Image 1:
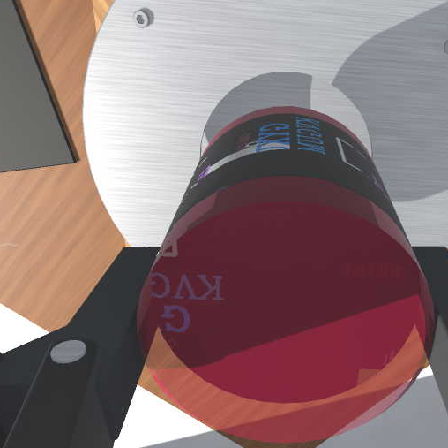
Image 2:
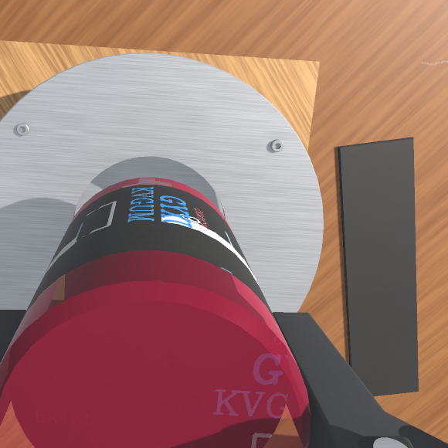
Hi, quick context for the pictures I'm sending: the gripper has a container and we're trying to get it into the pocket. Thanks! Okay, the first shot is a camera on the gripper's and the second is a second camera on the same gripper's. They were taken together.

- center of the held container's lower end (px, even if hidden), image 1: (287, 201)
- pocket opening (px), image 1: (287, 164)
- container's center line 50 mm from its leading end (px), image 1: (288, 300)
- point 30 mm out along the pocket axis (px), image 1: (287, 201)
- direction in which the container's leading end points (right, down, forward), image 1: [-0.05, -0.55, 0.83]
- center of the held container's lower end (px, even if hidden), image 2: (149, 259)
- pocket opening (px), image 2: (149, 231)
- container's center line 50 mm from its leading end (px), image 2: (148, 375)
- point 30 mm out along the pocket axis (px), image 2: (148, 270)
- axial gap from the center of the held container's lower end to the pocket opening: 26.2 mm
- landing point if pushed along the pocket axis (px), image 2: (149, 227)
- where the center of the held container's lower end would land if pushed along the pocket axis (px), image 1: (287, 169)
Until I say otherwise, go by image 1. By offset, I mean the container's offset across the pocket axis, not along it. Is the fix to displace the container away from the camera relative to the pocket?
No
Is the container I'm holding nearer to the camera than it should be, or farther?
It's farther than it should be.
